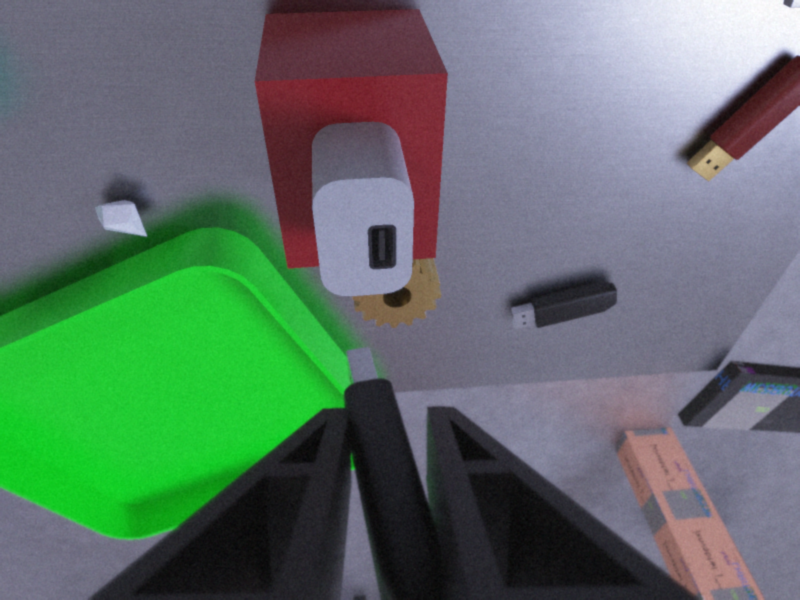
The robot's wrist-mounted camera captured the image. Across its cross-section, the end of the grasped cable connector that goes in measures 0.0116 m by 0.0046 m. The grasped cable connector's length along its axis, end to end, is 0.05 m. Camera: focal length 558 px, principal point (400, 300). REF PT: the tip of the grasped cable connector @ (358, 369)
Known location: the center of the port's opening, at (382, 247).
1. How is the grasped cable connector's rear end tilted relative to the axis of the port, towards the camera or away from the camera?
Towards

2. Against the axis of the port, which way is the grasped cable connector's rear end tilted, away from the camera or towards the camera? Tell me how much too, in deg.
5° towards

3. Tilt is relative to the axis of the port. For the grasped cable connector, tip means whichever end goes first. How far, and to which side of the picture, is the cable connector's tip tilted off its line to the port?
7° to the left

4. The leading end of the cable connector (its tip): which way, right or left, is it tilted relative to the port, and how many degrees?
Left, 7°

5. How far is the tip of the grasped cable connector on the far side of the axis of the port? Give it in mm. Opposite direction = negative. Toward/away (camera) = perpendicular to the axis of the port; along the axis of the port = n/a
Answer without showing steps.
0.1

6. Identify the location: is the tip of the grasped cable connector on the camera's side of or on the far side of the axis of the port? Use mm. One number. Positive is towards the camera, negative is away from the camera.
-0.1

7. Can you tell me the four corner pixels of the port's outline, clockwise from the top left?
(371, 228), (392, 227), (392, 265), (372, 267)

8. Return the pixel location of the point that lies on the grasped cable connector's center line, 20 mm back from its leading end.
(379, 449)

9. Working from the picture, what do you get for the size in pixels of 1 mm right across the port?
4.0

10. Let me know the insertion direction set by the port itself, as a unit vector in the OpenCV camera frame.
[-0.12, -0.69, 0.71]

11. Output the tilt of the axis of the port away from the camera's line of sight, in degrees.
39

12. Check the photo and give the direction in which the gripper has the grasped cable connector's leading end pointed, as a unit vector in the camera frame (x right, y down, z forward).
[-0.23, -0.60, 0.76]

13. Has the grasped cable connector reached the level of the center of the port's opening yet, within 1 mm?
No

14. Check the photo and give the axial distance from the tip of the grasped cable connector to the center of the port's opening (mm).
37.4

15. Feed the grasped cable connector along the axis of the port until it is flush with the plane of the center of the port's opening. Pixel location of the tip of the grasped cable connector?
(349, 251)

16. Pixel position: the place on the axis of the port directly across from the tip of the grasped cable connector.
(400, 363)
